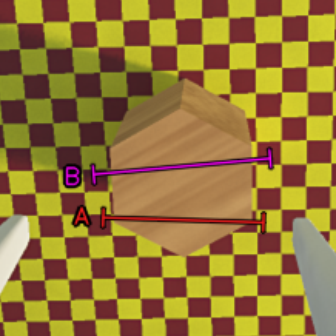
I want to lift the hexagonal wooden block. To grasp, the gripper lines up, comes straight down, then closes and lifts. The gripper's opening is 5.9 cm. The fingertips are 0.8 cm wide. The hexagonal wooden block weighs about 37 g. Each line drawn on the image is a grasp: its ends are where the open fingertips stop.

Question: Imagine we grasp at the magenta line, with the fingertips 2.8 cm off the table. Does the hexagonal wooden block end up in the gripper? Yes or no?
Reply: Yes
